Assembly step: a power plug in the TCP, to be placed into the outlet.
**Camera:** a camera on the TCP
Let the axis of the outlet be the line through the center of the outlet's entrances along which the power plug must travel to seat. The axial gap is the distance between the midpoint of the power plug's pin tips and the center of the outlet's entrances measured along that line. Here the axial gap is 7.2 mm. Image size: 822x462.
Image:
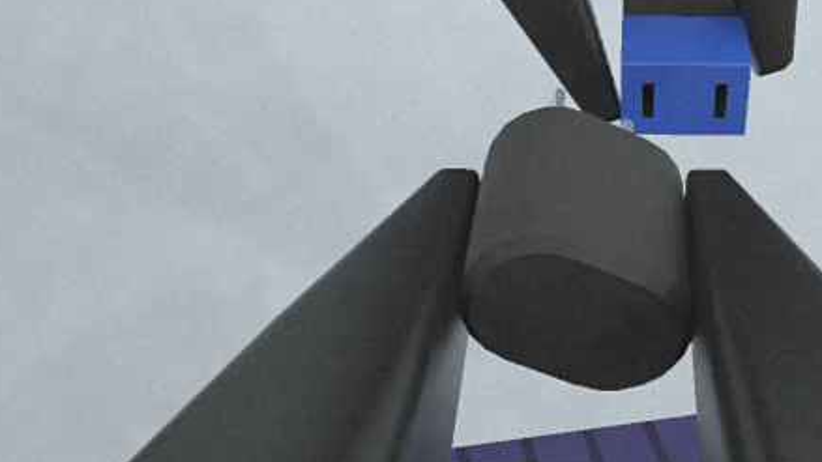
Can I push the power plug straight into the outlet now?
Not yet. Twist the power plug 27° anticlockwise, as seen from its rear end. Shift the power plug 16.7 mm to the right and 0.8 mm further from the camera. Then guide it straight in.

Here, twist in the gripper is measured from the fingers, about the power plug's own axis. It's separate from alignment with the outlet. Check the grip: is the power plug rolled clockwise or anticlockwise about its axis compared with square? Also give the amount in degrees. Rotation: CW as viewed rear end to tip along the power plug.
clockwise, 27°

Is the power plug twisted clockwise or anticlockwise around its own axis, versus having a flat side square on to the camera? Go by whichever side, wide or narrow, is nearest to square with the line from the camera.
clockwise
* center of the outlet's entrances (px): (684, 100)
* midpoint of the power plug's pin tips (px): (587, 117)
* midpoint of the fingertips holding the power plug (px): (583, 199)
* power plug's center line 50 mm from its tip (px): (577, 316)
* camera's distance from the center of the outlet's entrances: 17.2 cm
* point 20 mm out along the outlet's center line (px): (688, 163)
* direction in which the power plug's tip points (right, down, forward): [0.02, -0.60, 0.80]
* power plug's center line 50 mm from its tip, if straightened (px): (570, 316)
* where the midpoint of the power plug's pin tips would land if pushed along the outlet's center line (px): (589, 96)
